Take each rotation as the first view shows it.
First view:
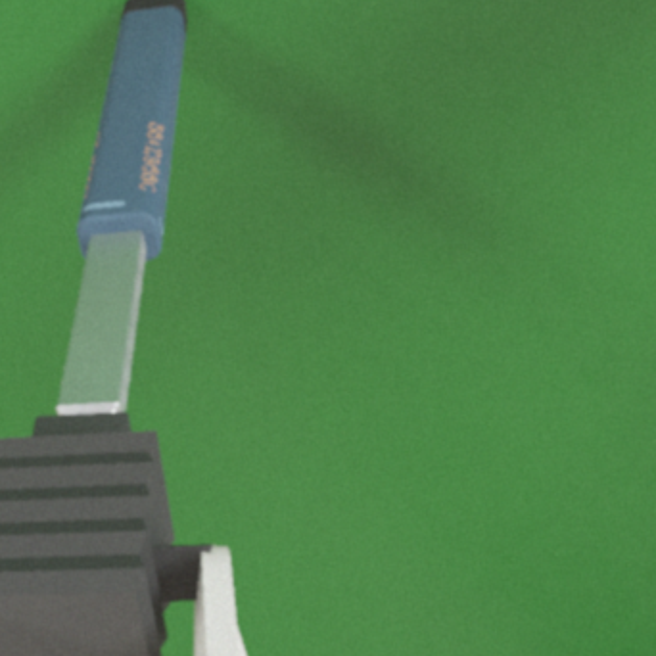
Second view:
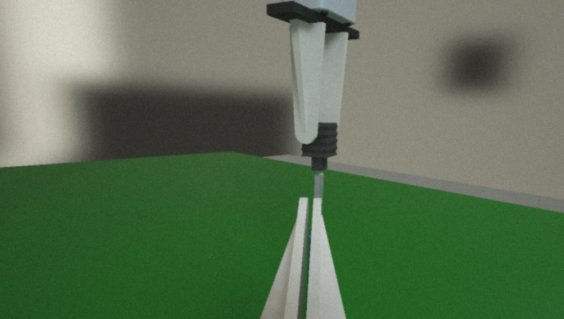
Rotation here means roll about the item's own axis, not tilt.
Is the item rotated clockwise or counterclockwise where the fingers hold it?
Counterclockwise
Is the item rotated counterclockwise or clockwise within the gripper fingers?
Counterclockwise
